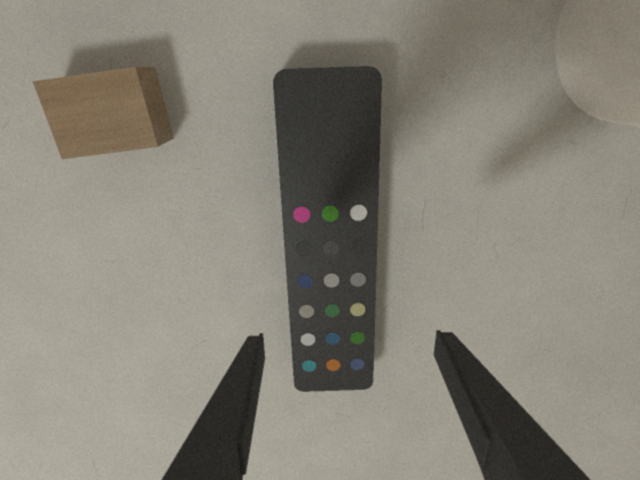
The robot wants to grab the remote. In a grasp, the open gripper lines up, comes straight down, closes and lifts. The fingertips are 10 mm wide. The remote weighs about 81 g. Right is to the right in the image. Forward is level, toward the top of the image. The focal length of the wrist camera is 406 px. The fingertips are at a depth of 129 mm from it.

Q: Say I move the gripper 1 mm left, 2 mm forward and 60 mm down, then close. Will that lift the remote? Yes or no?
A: Yes

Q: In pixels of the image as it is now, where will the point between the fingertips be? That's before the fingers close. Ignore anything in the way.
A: (337, 256)

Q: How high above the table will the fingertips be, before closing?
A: 13 mm

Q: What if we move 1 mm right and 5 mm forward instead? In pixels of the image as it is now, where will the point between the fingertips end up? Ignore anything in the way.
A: (354, 330)

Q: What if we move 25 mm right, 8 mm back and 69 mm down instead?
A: (389, 267)

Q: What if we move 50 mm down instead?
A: (340, 271)

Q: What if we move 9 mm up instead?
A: (352, 362)
